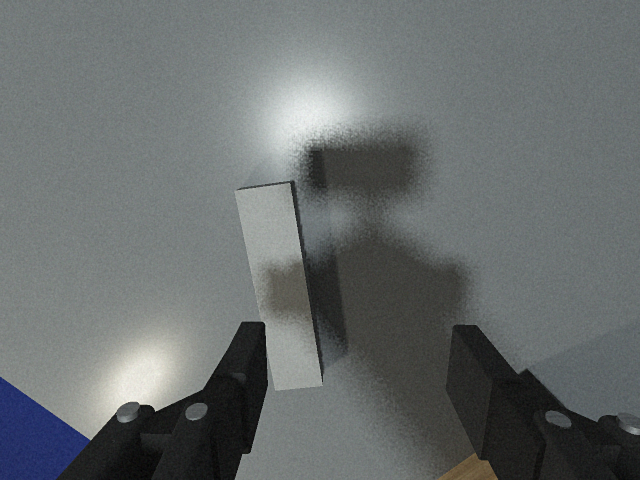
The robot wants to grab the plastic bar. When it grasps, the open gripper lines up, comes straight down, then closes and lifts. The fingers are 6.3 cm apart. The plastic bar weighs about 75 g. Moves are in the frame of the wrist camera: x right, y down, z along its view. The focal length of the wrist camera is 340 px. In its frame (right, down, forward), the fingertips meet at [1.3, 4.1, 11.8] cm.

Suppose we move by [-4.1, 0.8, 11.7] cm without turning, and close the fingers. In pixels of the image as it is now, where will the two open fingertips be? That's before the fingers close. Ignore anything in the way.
[234, 309] and [325, 311]

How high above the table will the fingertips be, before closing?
0.7 cm

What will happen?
It's held firmly, and lifts cleanly.

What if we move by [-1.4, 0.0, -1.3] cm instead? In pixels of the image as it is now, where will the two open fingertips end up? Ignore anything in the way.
[216, 369] and [419, 372]

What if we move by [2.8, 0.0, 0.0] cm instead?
[347, 355] and [530, 358]
